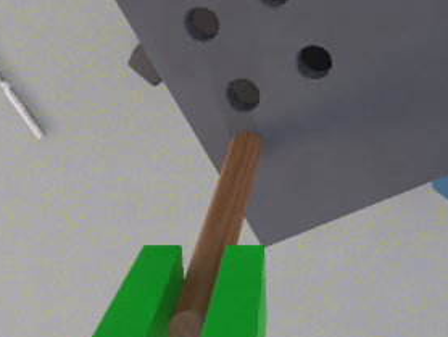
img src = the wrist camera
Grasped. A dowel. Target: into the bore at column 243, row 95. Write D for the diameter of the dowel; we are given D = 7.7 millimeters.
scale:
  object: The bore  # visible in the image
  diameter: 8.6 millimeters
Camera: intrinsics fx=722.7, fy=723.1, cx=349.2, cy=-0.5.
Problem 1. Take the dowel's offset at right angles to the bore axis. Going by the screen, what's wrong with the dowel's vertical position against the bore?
It's low
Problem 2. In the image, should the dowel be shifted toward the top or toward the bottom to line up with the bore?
Toward the top
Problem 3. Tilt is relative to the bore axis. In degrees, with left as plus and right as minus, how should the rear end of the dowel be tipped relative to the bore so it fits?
+8°
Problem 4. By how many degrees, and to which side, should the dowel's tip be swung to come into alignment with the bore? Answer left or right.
8 degrees, right
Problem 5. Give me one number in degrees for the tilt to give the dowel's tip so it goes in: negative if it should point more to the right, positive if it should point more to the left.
-8°
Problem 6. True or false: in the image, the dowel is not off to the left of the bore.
True
